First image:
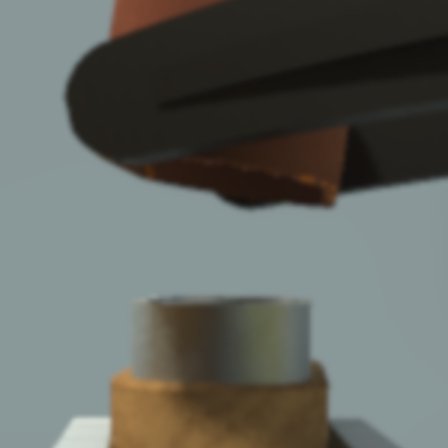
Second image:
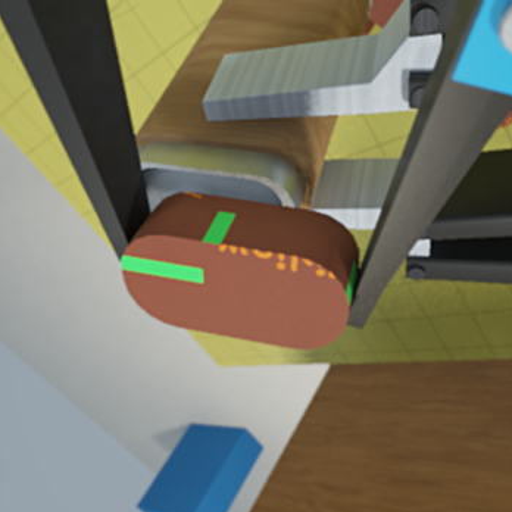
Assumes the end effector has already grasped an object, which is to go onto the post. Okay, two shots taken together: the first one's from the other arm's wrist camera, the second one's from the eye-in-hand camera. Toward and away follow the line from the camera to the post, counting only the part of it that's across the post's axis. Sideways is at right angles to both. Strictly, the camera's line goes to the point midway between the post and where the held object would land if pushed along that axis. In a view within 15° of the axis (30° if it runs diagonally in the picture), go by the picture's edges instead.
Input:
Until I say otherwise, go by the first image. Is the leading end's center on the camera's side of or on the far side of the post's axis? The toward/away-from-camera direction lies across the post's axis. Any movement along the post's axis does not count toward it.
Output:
camera's side
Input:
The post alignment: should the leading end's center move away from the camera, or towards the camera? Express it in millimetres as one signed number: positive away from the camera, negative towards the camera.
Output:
+15.0
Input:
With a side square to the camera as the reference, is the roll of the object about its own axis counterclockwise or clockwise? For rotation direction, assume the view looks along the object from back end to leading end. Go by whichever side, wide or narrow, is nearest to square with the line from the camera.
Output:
clockwise
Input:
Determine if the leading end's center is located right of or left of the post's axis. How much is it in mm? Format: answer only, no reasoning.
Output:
left, 0.4 mm
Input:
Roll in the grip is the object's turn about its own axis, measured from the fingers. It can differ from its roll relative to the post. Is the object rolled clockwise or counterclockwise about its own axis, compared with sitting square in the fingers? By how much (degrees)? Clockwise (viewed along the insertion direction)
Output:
counterclockwise, 7°
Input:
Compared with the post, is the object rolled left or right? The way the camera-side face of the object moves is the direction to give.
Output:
left
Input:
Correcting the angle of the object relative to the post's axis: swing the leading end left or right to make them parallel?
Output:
right
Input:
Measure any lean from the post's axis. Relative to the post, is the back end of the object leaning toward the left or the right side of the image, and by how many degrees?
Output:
Toward the right side, 8 degrees
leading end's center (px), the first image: (225, 182)
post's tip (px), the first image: (227, 299)
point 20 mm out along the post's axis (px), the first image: (229, 137)
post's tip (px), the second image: (206, 204)
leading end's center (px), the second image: (253, 248)
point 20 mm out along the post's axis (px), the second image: (179, 262)
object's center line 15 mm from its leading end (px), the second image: (234, 290)
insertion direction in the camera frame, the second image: [0.24, -0.79, 0.57]
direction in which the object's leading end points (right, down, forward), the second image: [0.24, -0.70, 0.68]
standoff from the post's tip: 13.1 mm
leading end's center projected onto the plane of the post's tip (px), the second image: (267, 210)
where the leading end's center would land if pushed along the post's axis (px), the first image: (224, 302)
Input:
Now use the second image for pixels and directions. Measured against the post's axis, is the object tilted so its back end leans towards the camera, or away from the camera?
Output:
towards
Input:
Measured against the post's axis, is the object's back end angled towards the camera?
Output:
yes
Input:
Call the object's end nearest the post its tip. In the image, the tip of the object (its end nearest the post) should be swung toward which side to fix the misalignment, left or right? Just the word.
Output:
left
